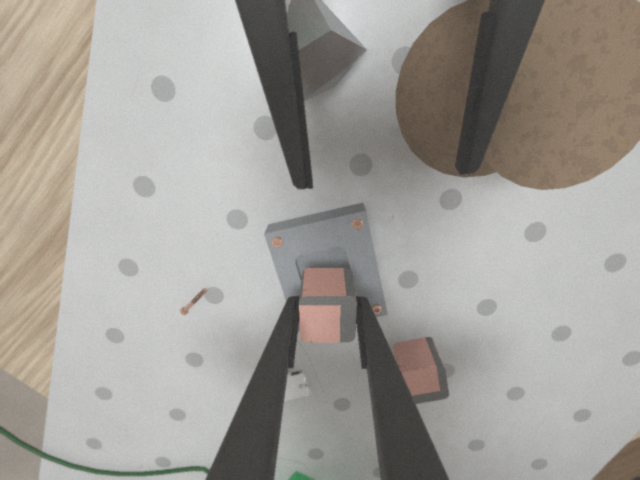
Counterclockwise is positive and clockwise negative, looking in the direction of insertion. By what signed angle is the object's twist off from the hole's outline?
-14°
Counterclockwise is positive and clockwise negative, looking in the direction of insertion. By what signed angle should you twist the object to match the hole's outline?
+14°
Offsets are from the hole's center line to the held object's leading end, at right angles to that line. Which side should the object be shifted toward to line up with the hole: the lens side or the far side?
the lens side
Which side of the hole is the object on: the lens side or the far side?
the far side
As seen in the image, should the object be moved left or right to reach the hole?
Left
